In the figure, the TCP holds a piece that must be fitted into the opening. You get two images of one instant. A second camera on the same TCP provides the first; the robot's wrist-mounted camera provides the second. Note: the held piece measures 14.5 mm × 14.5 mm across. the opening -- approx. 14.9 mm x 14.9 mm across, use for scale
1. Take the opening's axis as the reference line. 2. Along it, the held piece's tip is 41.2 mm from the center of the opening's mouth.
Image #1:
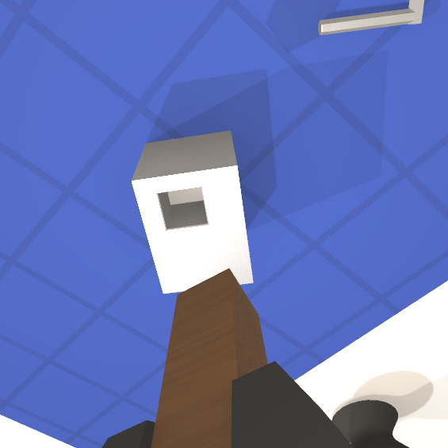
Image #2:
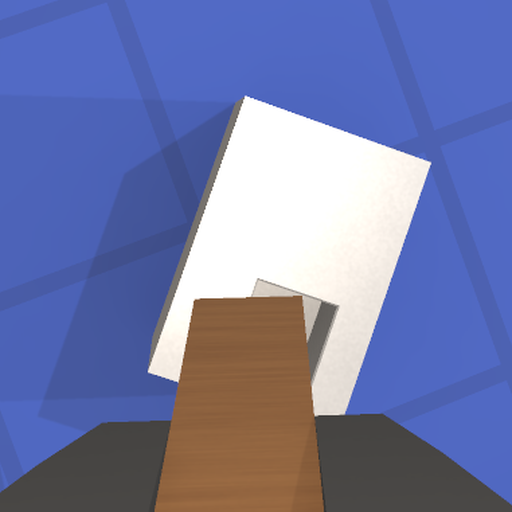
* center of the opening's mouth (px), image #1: [183, 209]
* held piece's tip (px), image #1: [218, 304]
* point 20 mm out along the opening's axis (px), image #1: [179, 246]
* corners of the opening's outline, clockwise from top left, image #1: [157, 193], [201, 187], [208, 224], [166, 229]
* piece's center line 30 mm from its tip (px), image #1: [219, 415]
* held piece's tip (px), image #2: [249, 348]
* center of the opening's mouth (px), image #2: [284, 333]
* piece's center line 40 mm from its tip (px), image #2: [244, 511]
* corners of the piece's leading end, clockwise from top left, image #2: [194, 298], [302, 295], [304, 396], [198, 399]
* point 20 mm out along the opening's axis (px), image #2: [296, 357]
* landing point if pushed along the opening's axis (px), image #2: [234, 300]
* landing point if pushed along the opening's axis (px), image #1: [214, 211]

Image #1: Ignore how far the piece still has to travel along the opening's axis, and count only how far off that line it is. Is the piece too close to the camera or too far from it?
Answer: Too far

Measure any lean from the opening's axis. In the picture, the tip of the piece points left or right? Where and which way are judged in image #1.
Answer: right

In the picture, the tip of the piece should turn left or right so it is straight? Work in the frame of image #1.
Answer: left

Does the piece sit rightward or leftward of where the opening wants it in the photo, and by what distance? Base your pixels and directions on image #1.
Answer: Rightward, 10.6 mm

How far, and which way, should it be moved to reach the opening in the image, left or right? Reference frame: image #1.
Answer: 10.6 mm left

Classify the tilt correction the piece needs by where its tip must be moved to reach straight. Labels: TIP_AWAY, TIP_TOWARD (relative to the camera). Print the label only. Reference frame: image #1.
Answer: TIP_TOWARD

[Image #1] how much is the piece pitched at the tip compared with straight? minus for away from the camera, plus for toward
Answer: -12°

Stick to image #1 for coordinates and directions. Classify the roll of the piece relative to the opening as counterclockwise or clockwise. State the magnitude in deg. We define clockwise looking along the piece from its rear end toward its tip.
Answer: counterclockwise, 21 degrees

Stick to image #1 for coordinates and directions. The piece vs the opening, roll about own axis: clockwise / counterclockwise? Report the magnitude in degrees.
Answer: counterclockwise, 21 degrees

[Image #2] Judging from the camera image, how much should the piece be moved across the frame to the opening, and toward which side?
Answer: 8.8 mm toward the right

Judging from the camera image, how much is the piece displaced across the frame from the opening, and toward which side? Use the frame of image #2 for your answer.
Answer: 8.8 mm toward the left
